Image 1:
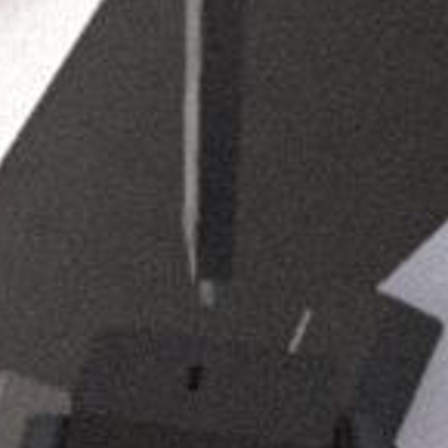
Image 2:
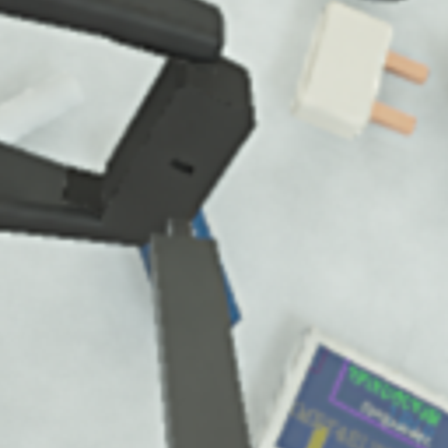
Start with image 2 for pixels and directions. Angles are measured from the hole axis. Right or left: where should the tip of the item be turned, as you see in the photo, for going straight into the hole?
right
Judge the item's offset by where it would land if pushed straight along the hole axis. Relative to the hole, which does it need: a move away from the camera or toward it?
toward
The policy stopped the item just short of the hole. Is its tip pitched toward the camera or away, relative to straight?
Its tip is pitched toward the camera.
